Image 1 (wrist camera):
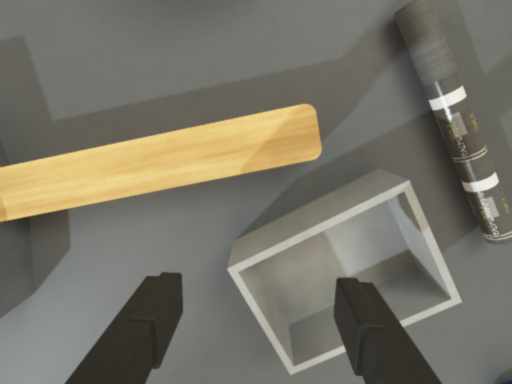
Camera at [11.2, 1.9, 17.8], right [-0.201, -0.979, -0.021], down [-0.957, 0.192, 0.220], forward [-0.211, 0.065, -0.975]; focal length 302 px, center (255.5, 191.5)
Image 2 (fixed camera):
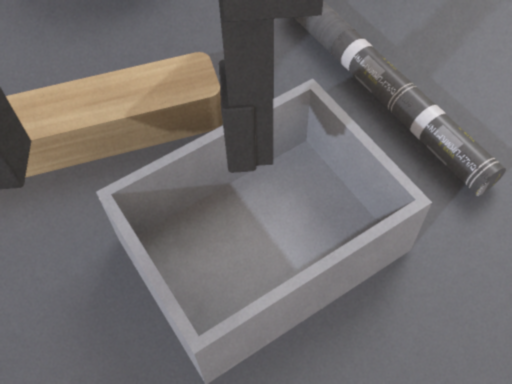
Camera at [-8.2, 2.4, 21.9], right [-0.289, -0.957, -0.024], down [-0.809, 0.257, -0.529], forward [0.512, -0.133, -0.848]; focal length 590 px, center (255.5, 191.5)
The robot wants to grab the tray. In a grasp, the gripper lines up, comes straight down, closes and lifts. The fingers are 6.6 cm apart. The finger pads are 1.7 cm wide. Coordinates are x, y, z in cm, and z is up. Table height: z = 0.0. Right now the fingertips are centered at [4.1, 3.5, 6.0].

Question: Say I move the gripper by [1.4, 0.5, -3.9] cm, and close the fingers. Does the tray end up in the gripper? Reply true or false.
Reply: false
